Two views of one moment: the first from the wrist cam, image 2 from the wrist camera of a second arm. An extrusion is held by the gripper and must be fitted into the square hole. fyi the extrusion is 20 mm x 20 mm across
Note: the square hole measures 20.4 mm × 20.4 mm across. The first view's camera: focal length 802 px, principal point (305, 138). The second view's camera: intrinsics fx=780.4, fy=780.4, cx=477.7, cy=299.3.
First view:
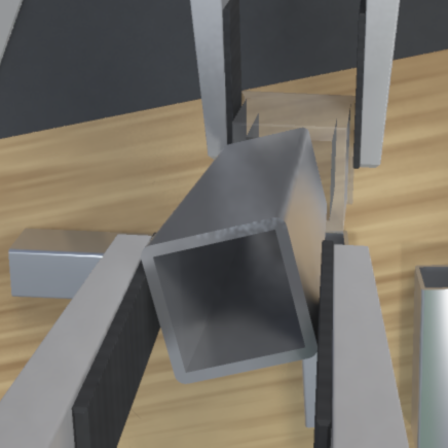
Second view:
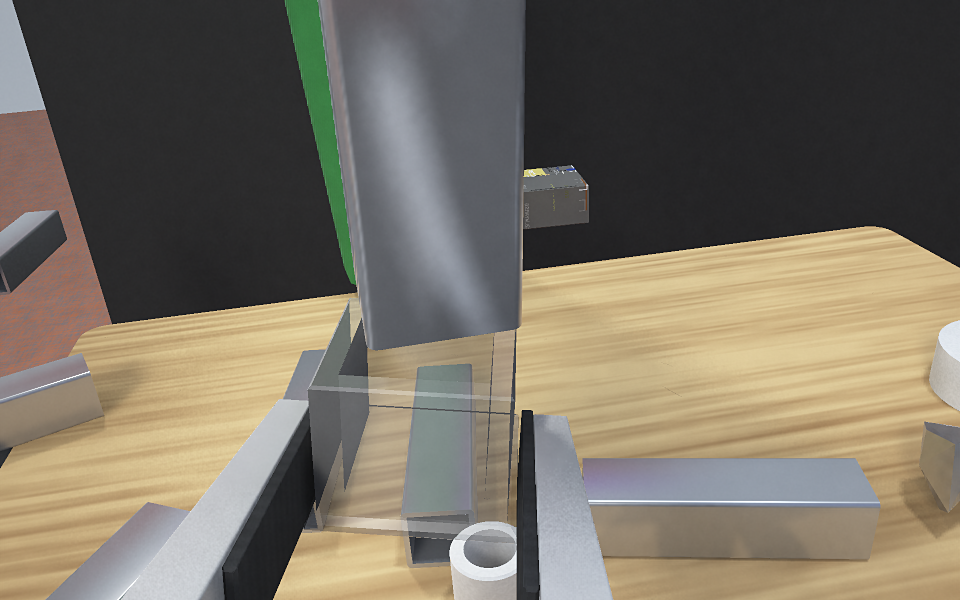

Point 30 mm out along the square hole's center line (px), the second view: (424, 138)

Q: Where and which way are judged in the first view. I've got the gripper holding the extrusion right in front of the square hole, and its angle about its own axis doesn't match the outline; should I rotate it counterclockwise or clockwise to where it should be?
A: Rotate it 15.4° clockwise.

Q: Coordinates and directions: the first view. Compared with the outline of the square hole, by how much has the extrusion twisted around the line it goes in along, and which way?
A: Anticlockwise, 15.4°.
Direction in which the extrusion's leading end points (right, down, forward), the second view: [0.02, 0.82, 0.57]
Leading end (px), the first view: (275, 178)
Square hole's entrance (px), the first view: (288, 179)
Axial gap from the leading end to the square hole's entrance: 9.5 mm
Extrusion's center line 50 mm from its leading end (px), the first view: (250, 244)
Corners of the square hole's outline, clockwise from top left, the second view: (366, 306), (495, 314), (490, 383), (338, 374)

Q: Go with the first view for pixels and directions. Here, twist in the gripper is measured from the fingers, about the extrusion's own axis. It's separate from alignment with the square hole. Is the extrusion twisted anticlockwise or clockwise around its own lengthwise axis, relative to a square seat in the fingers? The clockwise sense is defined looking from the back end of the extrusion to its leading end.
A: Anticlockwise

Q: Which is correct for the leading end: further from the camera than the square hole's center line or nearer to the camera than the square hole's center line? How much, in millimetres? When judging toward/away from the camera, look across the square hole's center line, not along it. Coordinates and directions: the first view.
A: Nearer, 3.2 mm

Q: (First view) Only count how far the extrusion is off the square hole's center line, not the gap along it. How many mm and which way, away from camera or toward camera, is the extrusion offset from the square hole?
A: 3.2 mm toward the camera.
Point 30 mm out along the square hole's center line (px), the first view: (270, 233)
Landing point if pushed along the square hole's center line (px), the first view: (280, 163)
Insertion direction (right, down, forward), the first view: [0.10, -0.32, 0.94]
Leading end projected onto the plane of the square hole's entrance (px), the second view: (433, 356)
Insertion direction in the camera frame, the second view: [-0.04, 0.90, 0.44]
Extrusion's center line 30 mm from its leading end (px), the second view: (419, 78)
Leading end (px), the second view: (433, 295)

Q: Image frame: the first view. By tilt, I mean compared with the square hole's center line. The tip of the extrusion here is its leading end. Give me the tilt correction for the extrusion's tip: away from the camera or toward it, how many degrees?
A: Toward the camera, 9.5°

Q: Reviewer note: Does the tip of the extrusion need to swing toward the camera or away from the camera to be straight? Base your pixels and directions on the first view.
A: The tip needs to swing 9.5° toward the camera.

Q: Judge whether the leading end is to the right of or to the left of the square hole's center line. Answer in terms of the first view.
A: Left

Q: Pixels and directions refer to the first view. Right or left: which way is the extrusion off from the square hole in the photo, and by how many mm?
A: Left, 2.9 mm
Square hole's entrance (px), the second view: (423, 342)
